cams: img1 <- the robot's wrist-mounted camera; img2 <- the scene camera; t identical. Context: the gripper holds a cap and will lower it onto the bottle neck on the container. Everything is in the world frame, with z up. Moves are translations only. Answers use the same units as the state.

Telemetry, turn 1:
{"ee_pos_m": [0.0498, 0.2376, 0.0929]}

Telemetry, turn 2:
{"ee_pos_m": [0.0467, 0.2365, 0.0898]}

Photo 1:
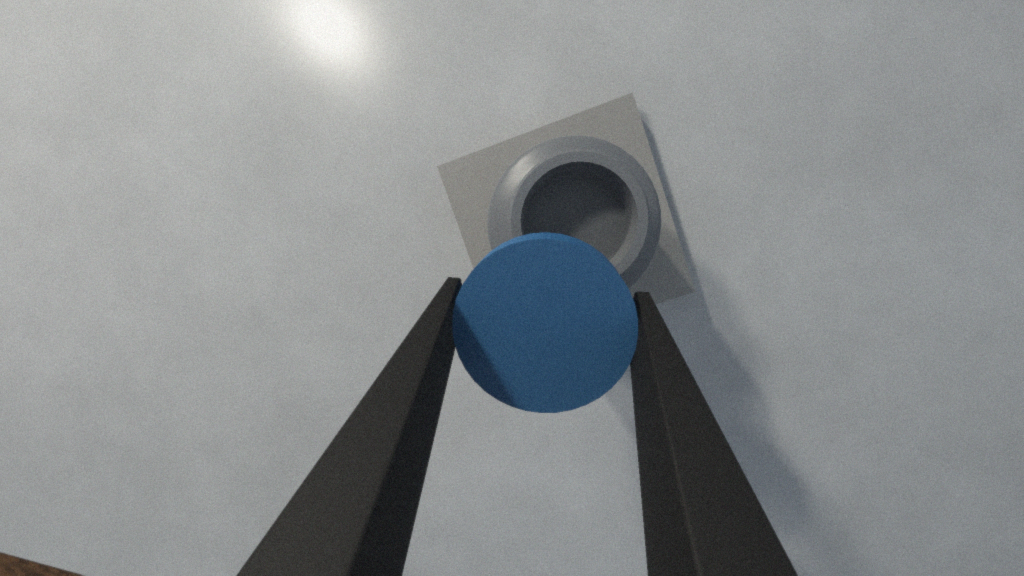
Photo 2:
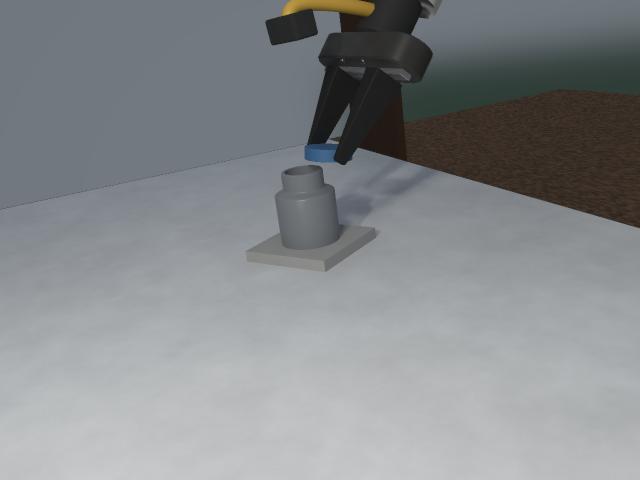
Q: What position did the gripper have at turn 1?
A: [0.0498, 0.2376, 0.0929]

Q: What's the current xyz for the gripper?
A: [0.0467, 0.2365, 0.0898]
